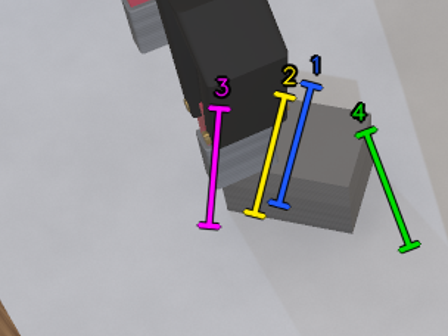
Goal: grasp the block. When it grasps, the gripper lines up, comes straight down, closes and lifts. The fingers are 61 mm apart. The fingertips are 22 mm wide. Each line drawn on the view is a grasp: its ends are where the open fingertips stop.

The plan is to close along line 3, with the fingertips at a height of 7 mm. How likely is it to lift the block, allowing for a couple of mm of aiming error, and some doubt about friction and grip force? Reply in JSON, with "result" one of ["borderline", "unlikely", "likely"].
{"result": "unlikely"}
